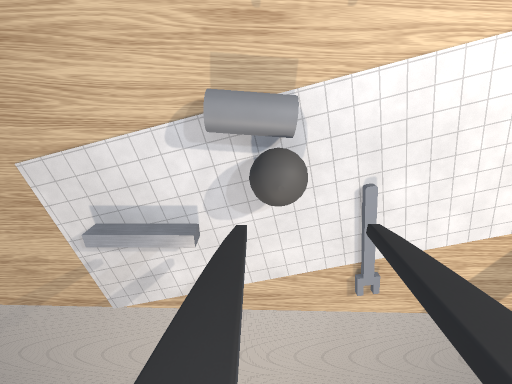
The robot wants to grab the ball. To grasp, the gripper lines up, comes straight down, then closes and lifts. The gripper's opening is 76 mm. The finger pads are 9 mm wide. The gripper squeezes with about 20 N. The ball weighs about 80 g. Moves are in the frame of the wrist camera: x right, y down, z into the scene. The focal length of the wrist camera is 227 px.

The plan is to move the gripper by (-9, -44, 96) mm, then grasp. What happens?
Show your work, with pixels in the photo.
Open fingertips: (242, 172) and (314, 172)
Their height above the table: 36 mm
Way in: clear.
The fingers overlap it by 27 mm from their tips.
Width at the pads: 60 mm
Once gripped, the pads press on it about 15° from head-on.
Weight: about 80 g
Center of mass: (278, 177), 7 mm horizontally from the middle of where it's gripped
The pads can hold that.
Answer: It's held firmly, and lifts cleanly.
